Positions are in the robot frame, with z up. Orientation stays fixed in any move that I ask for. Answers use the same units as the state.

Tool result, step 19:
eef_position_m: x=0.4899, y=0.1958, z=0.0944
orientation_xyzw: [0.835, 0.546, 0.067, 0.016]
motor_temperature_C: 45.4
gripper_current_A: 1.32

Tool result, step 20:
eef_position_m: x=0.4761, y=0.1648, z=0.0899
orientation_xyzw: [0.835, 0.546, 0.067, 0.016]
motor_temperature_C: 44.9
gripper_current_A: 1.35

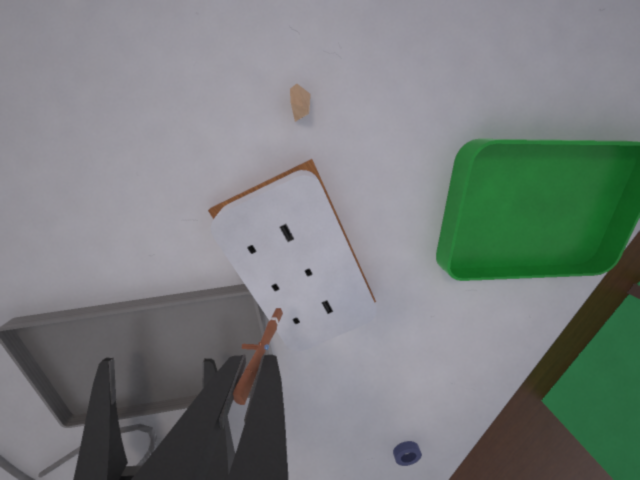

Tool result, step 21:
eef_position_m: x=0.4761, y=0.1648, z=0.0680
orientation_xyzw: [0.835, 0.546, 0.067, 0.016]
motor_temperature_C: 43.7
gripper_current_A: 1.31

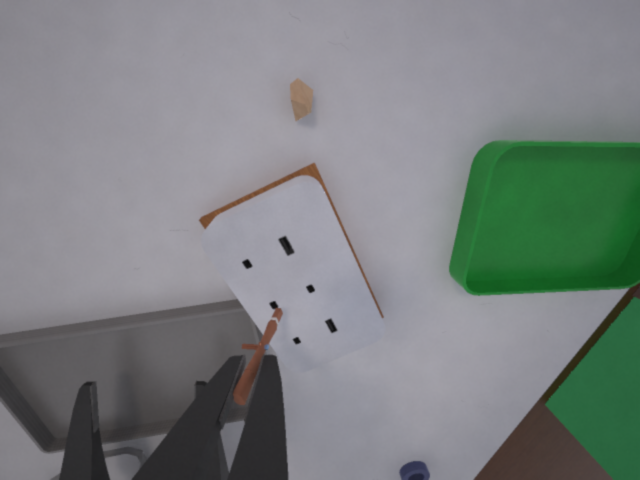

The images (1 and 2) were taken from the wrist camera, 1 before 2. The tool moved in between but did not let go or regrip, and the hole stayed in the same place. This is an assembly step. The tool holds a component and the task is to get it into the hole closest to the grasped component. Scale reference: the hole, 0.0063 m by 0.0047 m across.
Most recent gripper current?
1.31 A
